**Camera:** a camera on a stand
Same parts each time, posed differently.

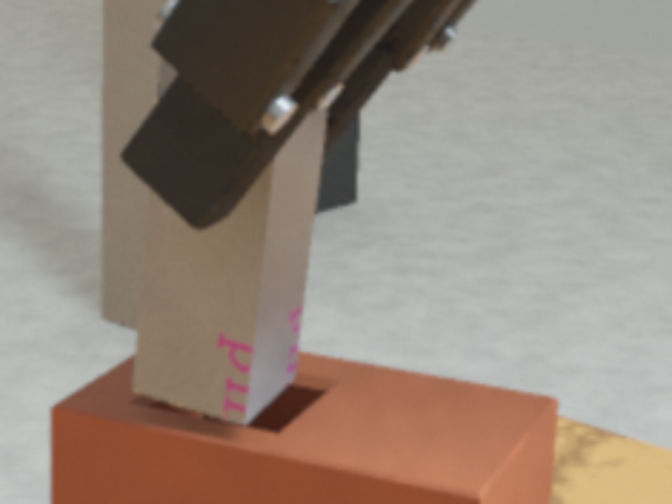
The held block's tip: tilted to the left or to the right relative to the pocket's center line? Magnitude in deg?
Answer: 4° left

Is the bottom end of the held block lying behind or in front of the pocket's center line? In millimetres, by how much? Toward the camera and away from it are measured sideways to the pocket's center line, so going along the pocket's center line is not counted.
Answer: 7 mm in front

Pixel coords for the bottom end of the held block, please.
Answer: (214, 387)

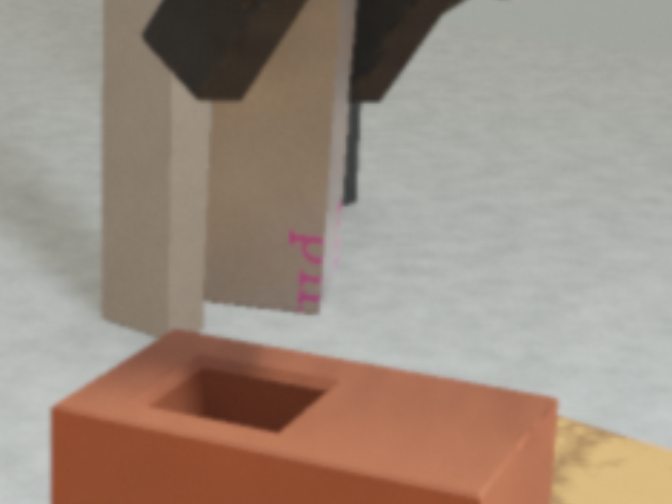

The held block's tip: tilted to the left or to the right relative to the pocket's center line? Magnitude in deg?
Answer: 1° left

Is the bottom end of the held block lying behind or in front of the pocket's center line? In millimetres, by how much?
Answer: 12 mm behind

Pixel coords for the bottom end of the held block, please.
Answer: (271, 288)

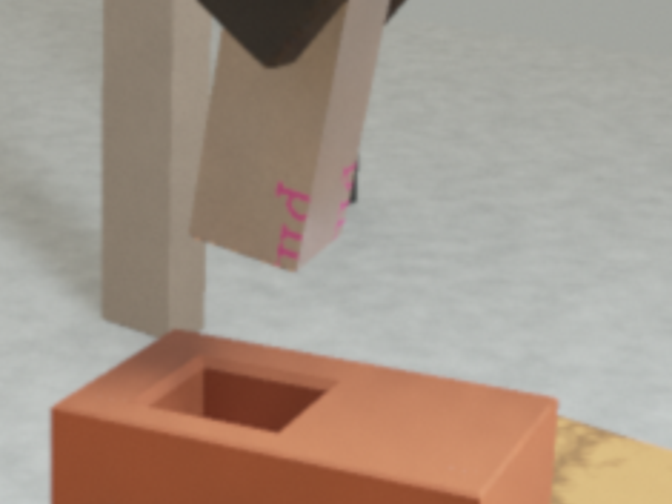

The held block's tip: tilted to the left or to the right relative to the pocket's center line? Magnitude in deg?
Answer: 8° left

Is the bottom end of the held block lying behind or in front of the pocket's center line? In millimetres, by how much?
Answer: 9 mm behind

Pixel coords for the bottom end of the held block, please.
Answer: (265, 237)

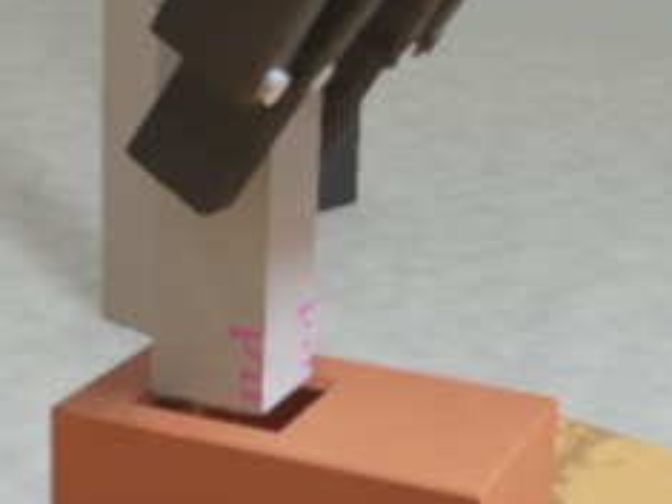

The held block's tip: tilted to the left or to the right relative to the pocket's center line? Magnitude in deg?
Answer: 0°

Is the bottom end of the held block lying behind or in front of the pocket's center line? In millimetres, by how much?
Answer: 1 mm in front

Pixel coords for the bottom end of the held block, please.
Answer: (231, 387)

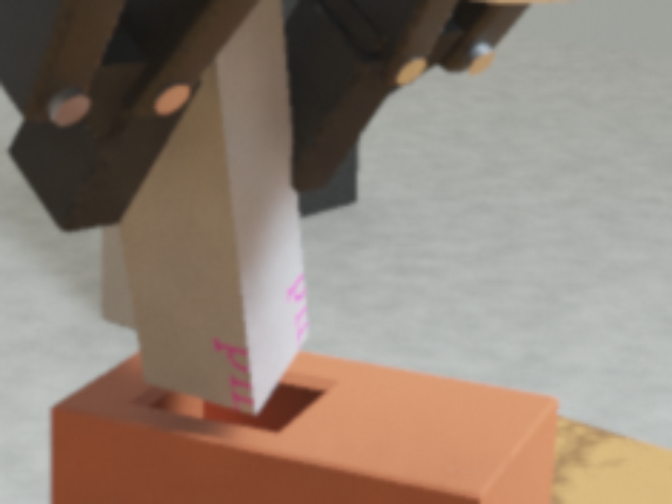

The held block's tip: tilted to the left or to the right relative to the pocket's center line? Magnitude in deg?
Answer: 6° right

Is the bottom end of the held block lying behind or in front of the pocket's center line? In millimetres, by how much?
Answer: 6 mm in front

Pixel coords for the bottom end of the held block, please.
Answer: (227, 361)
